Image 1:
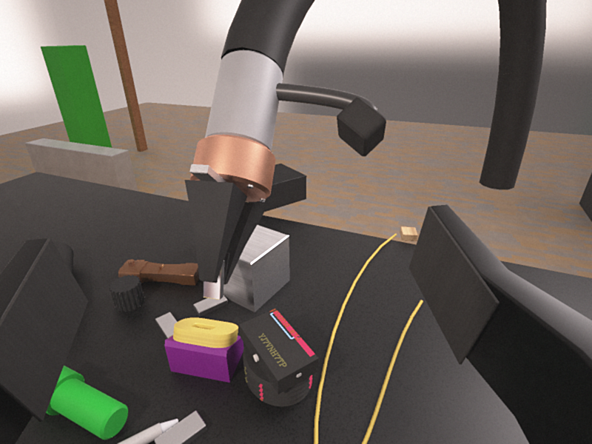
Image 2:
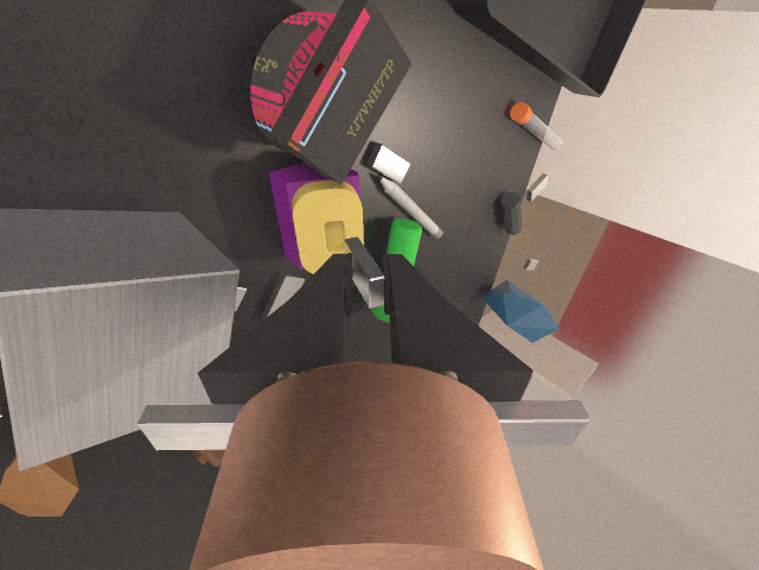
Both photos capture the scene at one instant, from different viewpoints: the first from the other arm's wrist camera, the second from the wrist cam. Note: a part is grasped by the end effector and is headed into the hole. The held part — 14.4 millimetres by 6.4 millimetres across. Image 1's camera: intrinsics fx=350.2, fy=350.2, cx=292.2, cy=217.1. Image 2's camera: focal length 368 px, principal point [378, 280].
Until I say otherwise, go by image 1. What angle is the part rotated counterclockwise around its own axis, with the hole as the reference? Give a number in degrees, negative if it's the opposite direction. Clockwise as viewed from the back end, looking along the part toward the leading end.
-2.3
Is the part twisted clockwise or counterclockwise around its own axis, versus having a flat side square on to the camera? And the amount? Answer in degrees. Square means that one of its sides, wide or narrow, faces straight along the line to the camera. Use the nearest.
clockwise, 26.0°
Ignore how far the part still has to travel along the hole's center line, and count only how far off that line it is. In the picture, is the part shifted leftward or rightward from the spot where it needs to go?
It's shifted rightward.
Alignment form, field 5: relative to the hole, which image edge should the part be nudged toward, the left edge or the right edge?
Left edge
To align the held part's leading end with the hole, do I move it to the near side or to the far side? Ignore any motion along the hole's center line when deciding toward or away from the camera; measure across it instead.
far side
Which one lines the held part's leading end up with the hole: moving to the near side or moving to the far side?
far side
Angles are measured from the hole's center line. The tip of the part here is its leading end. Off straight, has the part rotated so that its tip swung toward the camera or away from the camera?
Away from the camera
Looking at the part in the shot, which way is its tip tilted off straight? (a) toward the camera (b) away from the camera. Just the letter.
b
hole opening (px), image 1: [203, 326]
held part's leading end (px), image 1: [213, 297]
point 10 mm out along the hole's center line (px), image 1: [204, 313]
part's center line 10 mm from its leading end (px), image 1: [213, 284]
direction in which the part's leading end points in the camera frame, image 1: [-0.06, 0.99, 0.14]
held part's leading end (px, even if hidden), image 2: [351, 251]
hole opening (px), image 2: [335, 237]
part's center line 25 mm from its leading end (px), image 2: [372, 285]
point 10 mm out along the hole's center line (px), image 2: [338, 248]
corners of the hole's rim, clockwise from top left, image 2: [323, 223], [343, 220], [345, 251], [327, 253]
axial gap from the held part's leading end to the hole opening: 24.4 mm
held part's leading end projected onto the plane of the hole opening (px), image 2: [342, 223]
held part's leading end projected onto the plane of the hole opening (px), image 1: [210, 329]
